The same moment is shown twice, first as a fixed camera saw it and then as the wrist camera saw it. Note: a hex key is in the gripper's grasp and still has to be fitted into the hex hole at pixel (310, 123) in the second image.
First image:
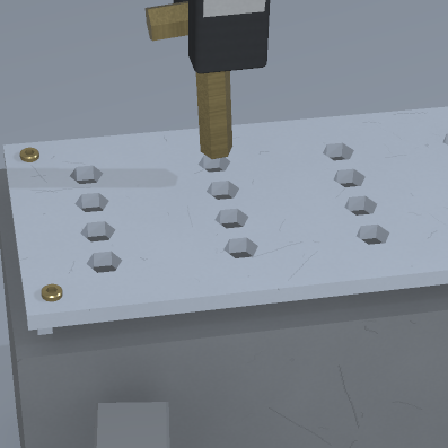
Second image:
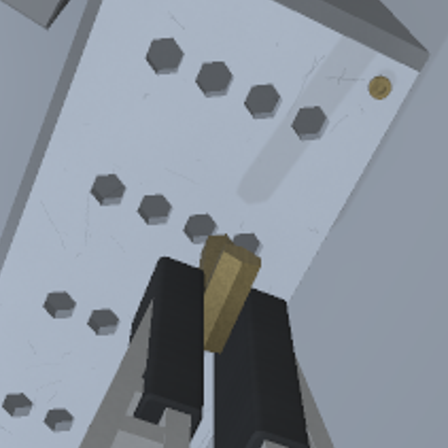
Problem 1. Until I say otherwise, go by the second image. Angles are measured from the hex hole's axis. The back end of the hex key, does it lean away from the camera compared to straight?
No
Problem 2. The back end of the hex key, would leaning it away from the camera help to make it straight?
Yes
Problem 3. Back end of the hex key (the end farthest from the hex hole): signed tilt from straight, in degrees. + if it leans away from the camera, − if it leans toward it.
-6°
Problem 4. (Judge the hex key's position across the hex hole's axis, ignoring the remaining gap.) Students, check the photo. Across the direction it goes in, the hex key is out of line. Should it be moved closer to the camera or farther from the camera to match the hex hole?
Closer
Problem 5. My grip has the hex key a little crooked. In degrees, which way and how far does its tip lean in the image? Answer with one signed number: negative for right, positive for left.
-2°
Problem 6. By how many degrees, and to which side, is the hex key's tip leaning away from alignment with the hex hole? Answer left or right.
2 degrees, right
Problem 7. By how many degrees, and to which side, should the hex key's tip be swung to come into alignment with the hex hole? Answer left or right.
2 degrees, left
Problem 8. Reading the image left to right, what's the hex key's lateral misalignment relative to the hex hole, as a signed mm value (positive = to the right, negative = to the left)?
-21.2 mm
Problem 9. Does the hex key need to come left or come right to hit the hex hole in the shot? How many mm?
Right, 21.2 mm
